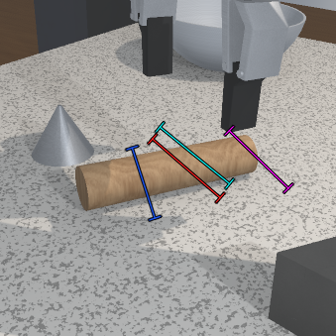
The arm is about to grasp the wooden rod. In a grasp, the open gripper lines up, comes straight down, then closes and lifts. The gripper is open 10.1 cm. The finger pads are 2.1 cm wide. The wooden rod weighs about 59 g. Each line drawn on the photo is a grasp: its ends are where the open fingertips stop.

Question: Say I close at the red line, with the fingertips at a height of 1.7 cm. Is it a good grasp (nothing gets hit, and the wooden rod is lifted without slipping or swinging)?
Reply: Yes
